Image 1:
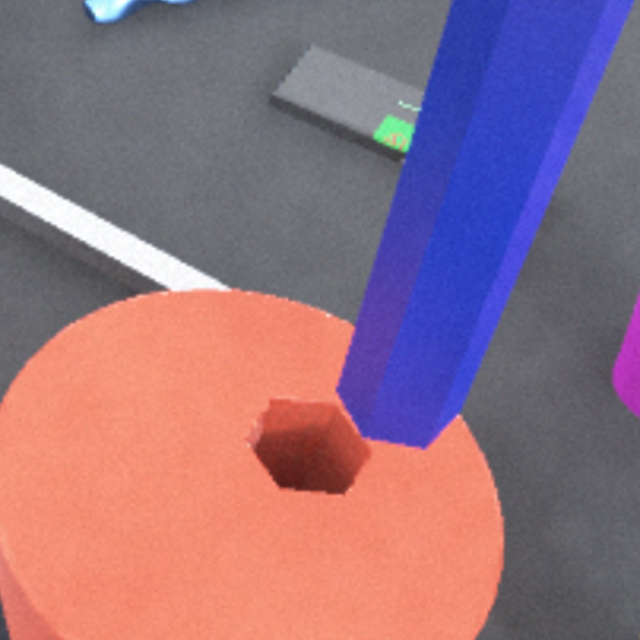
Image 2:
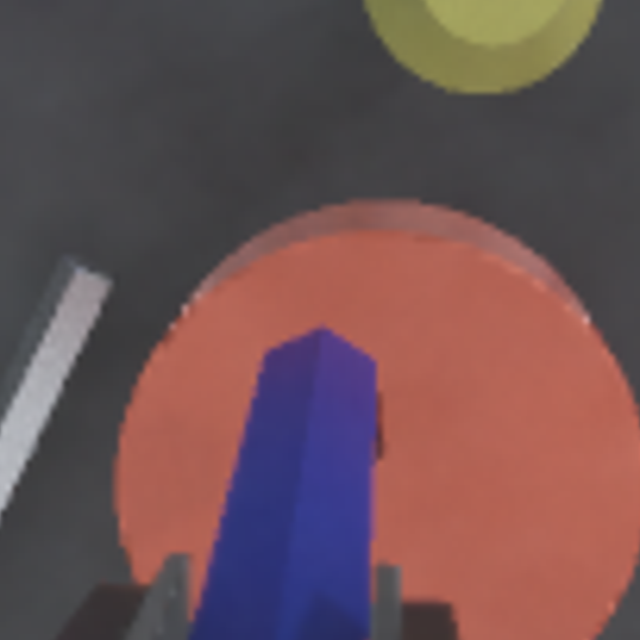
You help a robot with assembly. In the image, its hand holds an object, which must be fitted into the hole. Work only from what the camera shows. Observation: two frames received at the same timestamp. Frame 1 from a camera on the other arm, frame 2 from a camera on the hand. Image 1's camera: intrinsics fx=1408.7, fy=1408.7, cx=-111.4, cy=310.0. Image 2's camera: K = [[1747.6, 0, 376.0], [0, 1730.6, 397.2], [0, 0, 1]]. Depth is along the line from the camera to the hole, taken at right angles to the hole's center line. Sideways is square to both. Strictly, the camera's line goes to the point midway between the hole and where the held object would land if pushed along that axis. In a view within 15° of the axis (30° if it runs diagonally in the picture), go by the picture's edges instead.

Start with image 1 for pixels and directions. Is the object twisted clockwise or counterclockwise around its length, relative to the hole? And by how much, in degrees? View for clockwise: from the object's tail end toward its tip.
9° clockwise
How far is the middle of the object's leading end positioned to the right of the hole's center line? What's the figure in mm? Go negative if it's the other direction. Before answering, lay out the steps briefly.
Tip at (395, 405), hole at (308, 444)
Gap along the axis ≈ 11.7 mm
Pushed straight in, it lands at (371, 455)
Its miss has a component of 61.4 px right
Scale that way ≈ 7.82 px/mm
Offset = 61.4 / 7.82 = 7.9 mm
Answer: 7.9
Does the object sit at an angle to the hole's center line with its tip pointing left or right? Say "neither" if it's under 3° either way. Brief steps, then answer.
Tip at (395, 405)
50 mm back along its center line: (499, 116)
If it were straight, that would be at (535, 119)
The difference has a component of 34.3 px left
At about 10.6 px/mm, that's 34.3 / 10.6 = 3.2 mm
Its tail end leans asin(3.2 / 50) = 4° that way, so its tip points right
Answer: right
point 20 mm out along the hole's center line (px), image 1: (346, 355)
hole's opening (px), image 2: (322, 428)
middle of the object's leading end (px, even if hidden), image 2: (318, 385)
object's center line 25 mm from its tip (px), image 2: (309, 453)
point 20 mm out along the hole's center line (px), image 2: (315, 471)
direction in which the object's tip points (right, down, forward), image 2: [0.01, -0.29, 0.96]
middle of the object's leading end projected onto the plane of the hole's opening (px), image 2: (322, 364)
